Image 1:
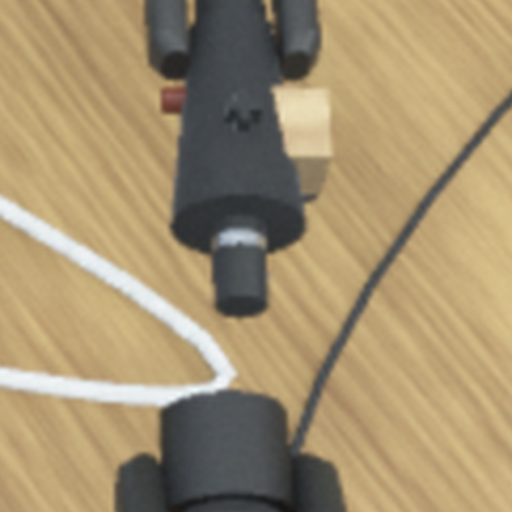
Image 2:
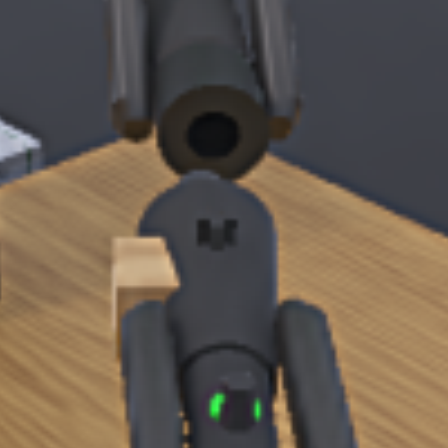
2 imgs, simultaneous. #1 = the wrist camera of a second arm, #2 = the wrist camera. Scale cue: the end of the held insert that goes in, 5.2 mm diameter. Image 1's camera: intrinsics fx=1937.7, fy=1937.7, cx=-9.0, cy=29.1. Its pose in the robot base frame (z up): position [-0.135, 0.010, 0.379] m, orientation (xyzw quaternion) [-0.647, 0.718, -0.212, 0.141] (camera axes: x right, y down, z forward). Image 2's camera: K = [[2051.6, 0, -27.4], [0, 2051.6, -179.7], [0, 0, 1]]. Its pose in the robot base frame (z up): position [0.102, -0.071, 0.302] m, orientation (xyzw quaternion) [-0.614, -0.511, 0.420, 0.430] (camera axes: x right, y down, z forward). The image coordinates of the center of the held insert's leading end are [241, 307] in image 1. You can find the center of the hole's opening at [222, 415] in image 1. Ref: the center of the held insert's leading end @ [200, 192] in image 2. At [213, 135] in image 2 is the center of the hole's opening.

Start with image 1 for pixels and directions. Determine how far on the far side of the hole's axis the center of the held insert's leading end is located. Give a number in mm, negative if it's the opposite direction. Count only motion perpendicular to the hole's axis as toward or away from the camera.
1
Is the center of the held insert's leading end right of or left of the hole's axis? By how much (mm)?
2 mm right
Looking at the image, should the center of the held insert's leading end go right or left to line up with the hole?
Left
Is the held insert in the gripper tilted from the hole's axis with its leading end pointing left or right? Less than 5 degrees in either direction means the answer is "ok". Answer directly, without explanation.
ok
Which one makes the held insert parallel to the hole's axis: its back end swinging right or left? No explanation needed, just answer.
Left
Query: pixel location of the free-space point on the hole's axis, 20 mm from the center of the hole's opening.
[208, 218]
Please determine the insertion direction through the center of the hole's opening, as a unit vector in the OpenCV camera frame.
[0.00, 0.83, -0.55]
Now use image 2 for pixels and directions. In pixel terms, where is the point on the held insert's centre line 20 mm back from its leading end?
[215, 311]
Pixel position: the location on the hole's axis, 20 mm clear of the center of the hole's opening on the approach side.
[237, 242]
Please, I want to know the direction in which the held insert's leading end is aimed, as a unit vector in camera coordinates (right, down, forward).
[0.04, -0.35, 0.94]
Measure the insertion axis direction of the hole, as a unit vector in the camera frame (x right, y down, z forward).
[0.00, -0.35, 0.94]
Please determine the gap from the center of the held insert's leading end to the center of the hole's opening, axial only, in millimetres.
11
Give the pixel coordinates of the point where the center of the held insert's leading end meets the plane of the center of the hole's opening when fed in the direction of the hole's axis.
[188, 137]
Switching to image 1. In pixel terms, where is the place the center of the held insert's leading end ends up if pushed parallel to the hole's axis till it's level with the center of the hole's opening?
[249, 416]
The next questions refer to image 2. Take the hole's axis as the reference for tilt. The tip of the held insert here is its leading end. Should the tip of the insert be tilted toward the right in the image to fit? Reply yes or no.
no
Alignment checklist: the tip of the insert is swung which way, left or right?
right
